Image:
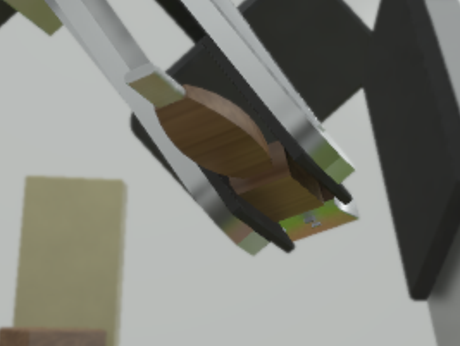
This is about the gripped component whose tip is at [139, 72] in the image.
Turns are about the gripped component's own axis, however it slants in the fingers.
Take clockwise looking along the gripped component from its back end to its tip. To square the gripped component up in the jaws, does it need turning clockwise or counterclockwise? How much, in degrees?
22 deg clockwise
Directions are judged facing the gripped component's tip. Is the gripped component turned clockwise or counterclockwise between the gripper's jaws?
Clockwise
